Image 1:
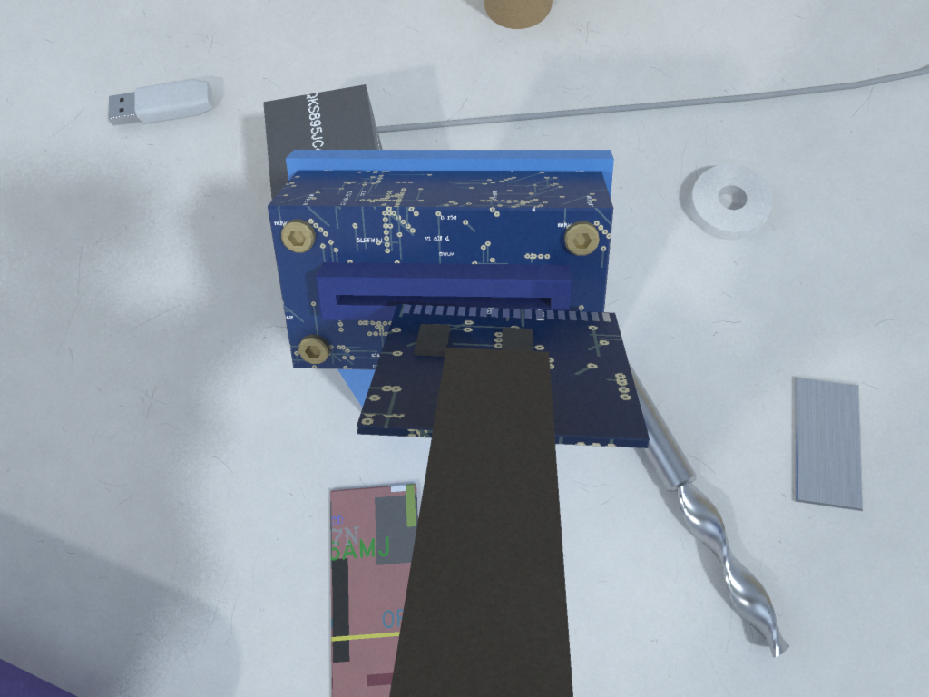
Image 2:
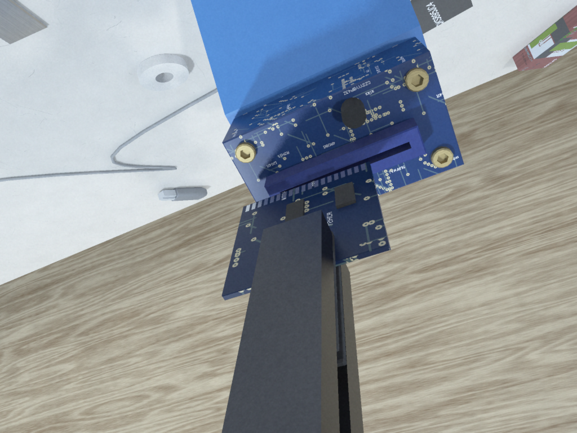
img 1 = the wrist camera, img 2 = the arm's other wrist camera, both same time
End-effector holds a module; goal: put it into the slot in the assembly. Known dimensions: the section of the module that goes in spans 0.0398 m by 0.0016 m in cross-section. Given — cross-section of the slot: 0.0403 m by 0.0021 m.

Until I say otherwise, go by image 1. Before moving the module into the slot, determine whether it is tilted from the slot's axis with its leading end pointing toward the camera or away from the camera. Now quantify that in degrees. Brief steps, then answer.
Leading end at (505, 311)
10 mm back along its center line: (504, 336)
If it were straight, that would be at (504, 338)
The difference has a component of 2.0 px toward the camera
At about 5.06 px/mm, that's 2.0 / 5.06 = 0.4 mm
Its back end leans asin(0.4 / 10) = 2° that way, so its leading end points away from the camera
So: away, 2 degrees

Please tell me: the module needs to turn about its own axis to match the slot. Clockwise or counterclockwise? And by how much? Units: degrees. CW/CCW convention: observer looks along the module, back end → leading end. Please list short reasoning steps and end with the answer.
Across its leading end, its midline runs from (398, 307) to (613, 316)
Matched to the slot, that would run from (398, 310) to (614, 313)
So it's rolled about 2° clockwise
So: counterclockwise, 2 degrees

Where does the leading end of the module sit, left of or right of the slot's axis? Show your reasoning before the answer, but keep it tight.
Leading end at (505, 311), slot at (442, 301)
Gap along the axis ≈ 2.3 mm
Pushed straight in, it lands at (505, 306)
Its miss has a component of 63.0 px right
Scale that way ≈ 5.36 px/mm
Offset = 63.0 / 5.36 = 11.8 mm
So: right
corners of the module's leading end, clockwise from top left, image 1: (398, 303), (614, 312), (613, 320), (398, 311)
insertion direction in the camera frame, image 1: [0.06, -0.51, 0.86]
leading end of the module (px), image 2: (305, 186)
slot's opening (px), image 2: (343, 171)
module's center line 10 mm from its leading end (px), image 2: (304, 204)
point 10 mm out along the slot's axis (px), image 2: (344, 186)
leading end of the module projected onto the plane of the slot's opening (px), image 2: (305, 183)

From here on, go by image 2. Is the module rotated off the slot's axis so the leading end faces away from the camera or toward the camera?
toward

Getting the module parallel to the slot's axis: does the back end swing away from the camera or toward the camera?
toward
